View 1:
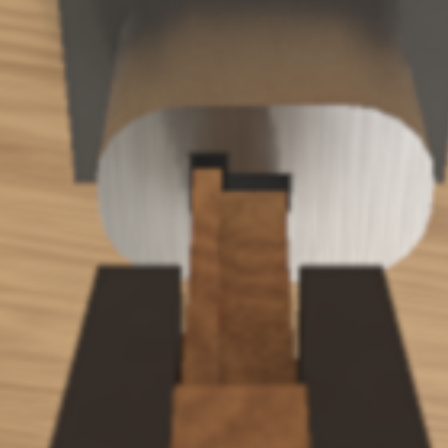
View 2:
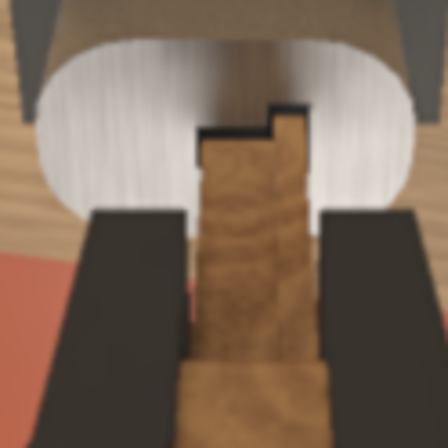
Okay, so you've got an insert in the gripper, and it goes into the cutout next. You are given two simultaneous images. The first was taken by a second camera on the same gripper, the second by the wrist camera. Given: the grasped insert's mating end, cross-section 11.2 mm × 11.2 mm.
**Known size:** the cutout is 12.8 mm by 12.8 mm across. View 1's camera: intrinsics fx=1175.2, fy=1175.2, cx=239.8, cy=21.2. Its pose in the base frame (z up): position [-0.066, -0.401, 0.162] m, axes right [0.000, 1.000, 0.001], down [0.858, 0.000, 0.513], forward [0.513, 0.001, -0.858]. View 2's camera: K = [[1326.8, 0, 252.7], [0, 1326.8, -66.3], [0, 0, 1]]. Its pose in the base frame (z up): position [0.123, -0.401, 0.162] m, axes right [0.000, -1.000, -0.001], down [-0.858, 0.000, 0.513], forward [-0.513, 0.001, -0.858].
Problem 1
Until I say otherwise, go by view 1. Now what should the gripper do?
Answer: It's lined up and straight, so guide it straight in.
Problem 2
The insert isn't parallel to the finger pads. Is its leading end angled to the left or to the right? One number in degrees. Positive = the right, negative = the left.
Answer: 0
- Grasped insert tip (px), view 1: (240, 204)
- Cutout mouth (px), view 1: (240, 192)
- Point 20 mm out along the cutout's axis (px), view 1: (240, 309)
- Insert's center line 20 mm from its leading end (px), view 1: (240, 323)
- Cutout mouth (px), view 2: (253, 148)
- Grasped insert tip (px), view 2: (253, 155)
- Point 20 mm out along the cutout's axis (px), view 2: (252, 281)
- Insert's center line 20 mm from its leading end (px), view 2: (253, 290)
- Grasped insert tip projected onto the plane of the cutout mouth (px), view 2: (253, 145)
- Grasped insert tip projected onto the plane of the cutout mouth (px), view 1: (240, 195)
